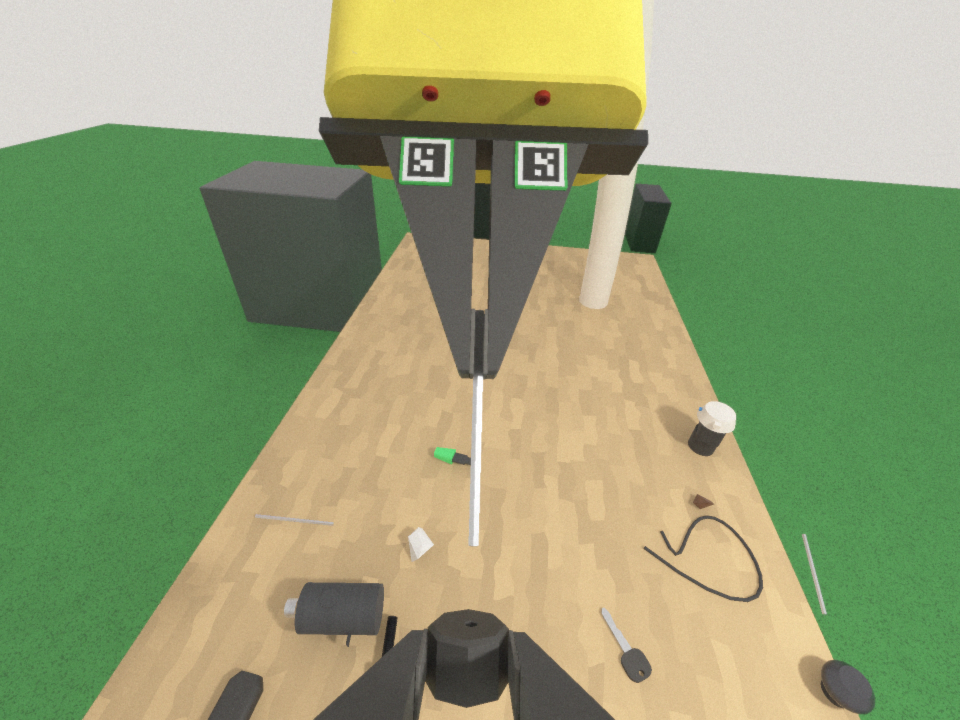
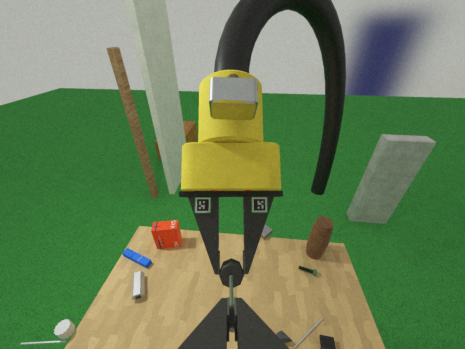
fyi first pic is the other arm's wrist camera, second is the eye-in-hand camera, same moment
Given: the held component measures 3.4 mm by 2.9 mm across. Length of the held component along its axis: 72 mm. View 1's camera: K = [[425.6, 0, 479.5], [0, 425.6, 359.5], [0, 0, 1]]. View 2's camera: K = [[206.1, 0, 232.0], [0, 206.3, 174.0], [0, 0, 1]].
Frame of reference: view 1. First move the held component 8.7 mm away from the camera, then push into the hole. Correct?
Yes. It's already straight, so go ahead.
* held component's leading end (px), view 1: [473, 545]
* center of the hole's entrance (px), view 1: [471, 623]
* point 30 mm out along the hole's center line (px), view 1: [473, 520]
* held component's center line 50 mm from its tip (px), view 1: [477, 378]
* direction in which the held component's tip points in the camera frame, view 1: [-0.03, 0.98, -0.18]
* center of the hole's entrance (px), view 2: [230, 276]
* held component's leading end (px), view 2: [230, 276]
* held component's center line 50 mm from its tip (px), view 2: [231, 307]
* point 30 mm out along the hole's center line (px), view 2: [230, 289]
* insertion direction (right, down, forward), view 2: [-0.02, 0.10, 0.99]
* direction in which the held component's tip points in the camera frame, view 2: [-0.02, 0.10, 0.99]
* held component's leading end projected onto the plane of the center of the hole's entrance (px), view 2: [230, 266]
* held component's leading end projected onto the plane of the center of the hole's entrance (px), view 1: [470, 636]

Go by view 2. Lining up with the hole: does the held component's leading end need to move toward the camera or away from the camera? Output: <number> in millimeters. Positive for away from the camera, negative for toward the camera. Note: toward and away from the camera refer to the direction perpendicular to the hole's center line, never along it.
+8.7
